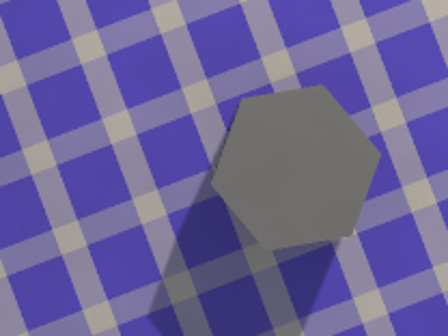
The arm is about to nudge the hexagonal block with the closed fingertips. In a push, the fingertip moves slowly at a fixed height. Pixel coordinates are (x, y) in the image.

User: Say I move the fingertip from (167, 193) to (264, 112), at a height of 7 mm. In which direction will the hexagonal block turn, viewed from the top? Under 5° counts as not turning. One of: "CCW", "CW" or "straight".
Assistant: CW
